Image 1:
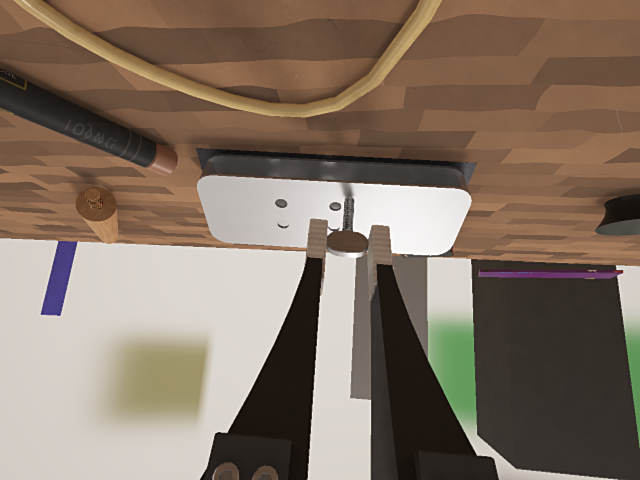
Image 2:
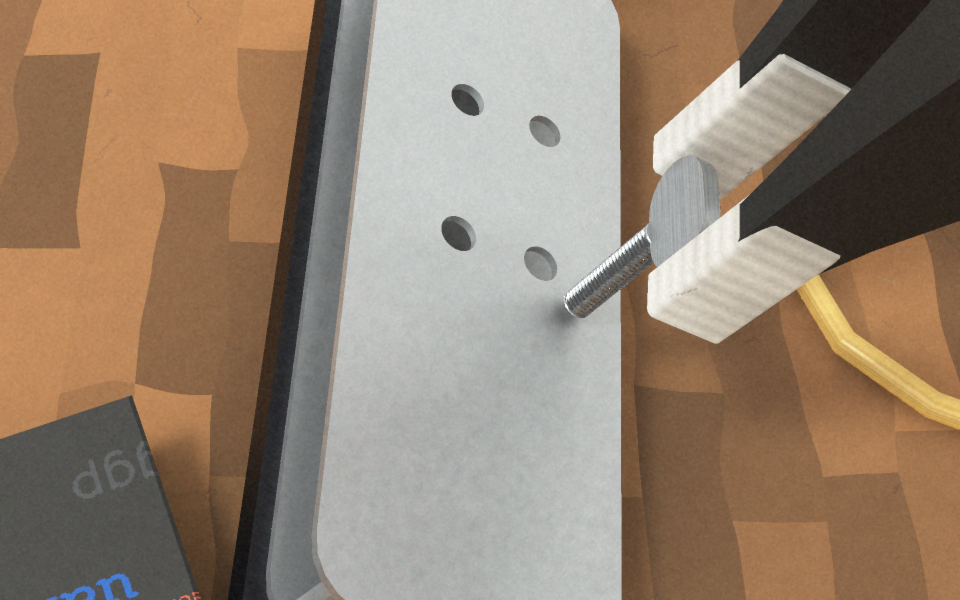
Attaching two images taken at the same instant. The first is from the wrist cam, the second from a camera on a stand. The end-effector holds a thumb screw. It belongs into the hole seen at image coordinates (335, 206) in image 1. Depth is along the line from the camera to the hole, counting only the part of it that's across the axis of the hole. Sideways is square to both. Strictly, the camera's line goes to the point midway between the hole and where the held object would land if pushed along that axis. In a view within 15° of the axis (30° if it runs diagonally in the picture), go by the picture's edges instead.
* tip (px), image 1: (349, 200)
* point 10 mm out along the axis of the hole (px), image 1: (334, 221)
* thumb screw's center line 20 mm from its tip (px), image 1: (347, 231)
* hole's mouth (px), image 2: (540, 263)
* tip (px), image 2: (576, 304)
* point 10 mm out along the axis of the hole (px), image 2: (575, 232)
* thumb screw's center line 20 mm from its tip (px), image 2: (654, 240)
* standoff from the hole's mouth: 1.5 mm
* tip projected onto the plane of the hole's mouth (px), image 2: (570, 309)
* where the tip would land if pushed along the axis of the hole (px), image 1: (349, 198)

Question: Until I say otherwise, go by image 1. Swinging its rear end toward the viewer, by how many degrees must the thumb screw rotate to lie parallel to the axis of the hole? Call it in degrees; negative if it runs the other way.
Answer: -1

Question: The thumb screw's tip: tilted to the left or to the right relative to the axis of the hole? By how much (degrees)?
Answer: right, 2°

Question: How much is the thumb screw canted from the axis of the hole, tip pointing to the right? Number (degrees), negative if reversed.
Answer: 2

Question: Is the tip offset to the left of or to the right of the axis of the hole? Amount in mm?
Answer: right, 6.6 mm

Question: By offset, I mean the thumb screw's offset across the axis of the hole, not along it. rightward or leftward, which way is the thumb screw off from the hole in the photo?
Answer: rightward

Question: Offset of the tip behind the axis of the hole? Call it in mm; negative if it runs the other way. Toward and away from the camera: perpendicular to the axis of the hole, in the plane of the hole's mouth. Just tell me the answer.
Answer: -5.4
